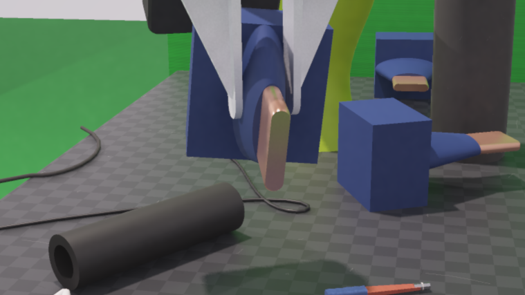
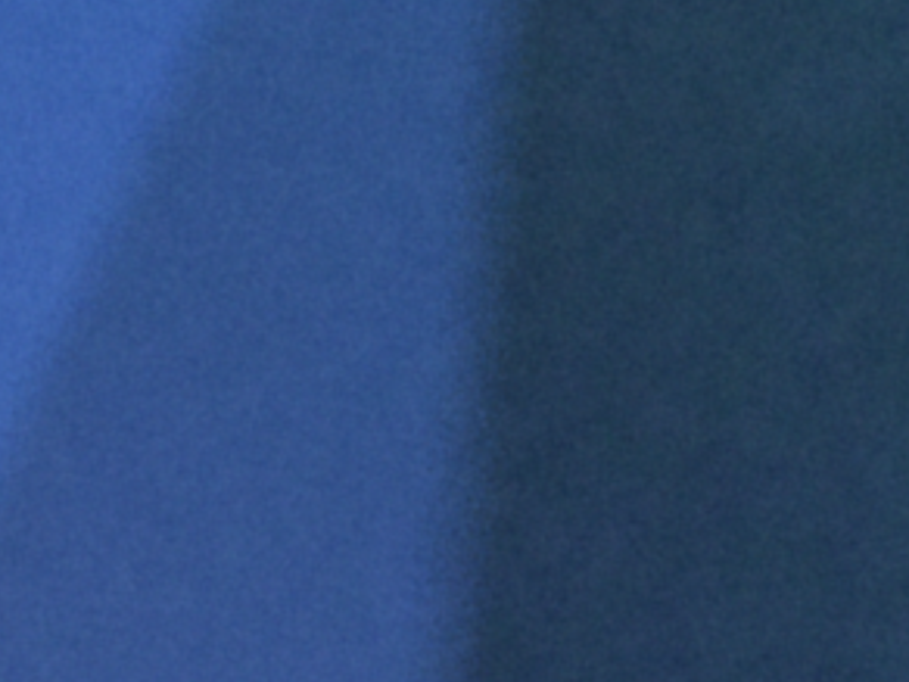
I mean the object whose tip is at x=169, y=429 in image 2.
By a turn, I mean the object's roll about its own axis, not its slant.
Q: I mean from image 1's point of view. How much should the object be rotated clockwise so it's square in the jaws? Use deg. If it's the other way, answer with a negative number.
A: -5
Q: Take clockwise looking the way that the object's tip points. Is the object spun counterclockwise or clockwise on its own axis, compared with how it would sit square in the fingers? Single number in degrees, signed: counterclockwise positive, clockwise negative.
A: +5
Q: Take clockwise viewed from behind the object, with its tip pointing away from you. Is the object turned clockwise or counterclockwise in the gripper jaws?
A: Counterclockwise
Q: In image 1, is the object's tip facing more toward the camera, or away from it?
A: Toward
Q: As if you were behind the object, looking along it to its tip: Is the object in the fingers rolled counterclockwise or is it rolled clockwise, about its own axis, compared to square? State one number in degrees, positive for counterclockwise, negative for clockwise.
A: +5
